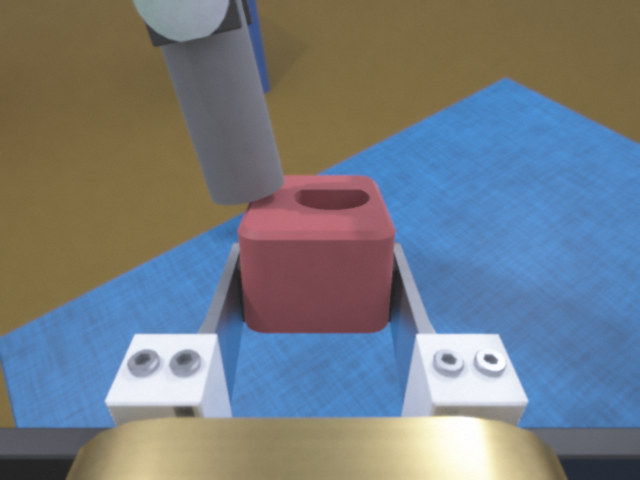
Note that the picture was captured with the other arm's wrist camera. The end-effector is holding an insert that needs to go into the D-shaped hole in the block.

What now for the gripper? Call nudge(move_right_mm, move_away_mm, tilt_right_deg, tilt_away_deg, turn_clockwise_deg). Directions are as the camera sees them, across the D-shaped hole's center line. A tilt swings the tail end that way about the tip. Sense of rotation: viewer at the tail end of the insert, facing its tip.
nudge(24.8, -1.8, 11, 3, 0)

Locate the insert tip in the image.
(247, 188)

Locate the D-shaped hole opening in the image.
(331, 196)

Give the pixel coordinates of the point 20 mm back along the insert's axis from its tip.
(228, 122)

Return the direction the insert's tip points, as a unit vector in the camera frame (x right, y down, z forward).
[0.19, 0.86, 0.47]
